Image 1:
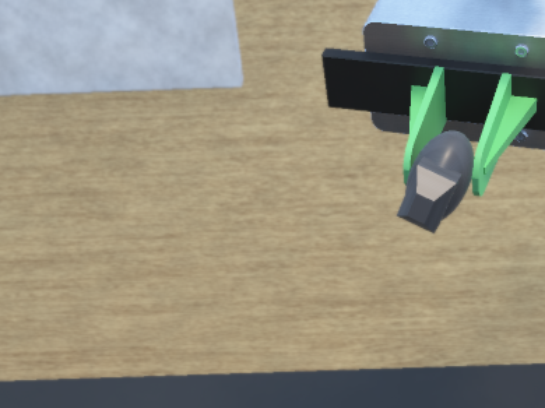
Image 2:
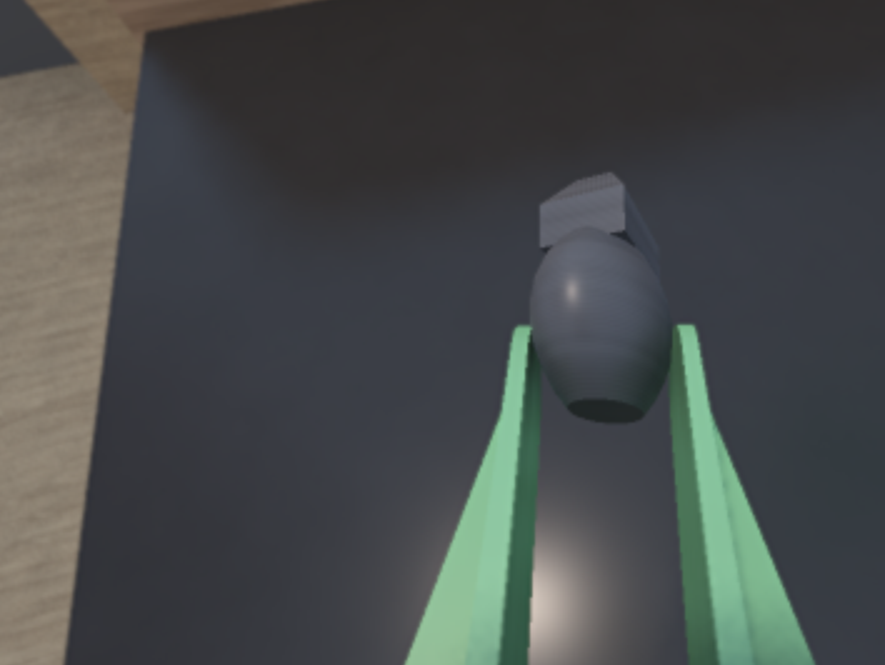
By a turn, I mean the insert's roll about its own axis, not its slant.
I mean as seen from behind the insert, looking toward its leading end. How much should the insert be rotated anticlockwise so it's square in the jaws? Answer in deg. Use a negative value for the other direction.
-20

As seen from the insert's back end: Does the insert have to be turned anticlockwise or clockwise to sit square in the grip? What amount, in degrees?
20° clockwise
